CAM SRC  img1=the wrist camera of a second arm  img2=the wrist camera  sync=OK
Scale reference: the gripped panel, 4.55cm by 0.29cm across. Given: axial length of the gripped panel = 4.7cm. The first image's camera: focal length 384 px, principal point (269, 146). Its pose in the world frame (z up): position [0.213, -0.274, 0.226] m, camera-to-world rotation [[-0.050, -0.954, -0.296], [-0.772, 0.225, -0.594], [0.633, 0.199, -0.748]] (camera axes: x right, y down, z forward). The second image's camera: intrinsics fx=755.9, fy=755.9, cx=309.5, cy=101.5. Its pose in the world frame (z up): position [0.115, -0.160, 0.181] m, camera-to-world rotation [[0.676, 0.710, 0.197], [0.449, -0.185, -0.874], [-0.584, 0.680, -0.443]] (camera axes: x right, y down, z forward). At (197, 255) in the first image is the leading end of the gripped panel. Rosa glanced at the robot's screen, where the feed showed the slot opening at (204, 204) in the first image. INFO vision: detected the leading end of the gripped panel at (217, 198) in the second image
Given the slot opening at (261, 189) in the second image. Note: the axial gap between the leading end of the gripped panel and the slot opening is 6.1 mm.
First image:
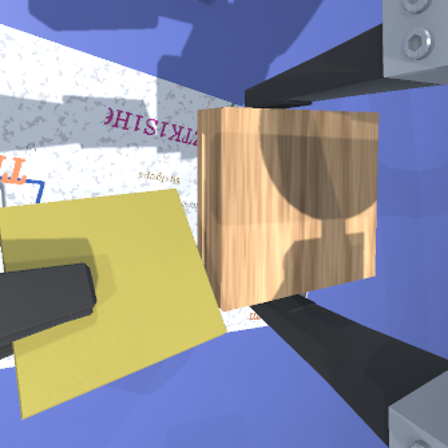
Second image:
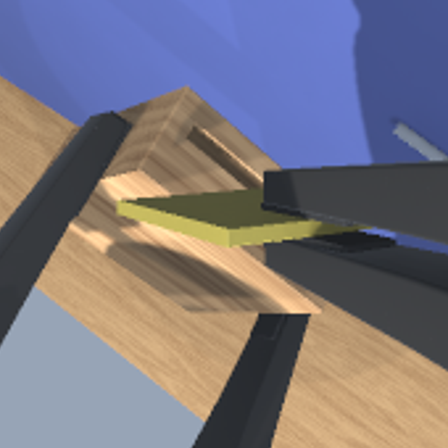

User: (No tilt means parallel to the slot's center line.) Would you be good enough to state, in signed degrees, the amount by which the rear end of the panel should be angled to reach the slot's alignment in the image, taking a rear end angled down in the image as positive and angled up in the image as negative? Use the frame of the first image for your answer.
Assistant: -4°
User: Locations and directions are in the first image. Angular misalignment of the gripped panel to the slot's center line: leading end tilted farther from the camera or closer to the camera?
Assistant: Farther
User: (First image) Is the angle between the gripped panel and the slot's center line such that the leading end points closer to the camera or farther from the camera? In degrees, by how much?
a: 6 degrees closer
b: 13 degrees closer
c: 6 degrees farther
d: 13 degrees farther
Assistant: d
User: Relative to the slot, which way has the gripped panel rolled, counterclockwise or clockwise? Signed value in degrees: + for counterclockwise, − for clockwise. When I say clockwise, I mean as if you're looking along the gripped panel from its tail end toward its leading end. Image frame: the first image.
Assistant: 39
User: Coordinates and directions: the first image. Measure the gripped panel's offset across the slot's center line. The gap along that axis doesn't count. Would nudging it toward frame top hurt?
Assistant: No
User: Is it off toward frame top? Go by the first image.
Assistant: No
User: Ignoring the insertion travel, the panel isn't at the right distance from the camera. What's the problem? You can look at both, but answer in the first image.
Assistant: It's too close to the camera.
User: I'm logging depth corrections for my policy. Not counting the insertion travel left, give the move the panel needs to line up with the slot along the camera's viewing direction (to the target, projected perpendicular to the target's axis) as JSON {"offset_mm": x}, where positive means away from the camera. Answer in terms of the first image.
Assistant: {"offset_mm": 8.1}
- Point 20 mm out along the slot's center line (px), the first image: (142, 210)
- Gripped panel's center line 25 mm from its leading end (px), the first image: (112, 276)
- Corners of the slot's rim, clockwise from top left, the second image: (195, 123), (326, 234), (320, 248), (187, 137)
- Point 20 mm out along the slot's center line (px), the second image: (316, 179)
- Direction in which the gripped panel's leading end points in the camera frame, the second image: [-0.56, 0.01, 0.83]
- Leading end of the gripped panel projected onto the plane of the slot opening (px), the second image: (202, 200)
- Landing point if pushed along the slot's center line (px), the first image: (217, 252)
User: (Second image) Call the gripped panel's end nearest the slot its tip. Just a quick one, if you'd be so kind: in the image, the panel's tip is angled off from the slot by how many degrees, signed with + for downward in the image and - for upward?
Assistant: -10°
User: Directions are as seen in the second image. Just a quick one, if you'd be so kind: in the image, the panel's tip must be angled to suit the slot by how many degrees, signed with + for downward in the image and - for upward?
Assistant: +10°
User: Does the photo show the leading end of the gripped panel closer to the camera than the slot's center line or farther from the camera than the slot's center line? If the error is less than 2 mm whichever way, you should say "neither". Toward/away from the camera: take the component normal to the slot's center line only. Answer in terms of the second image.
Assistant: Closer
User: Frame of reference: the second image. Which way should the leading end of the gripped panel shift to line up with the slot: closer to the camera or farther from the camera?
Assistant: Farther
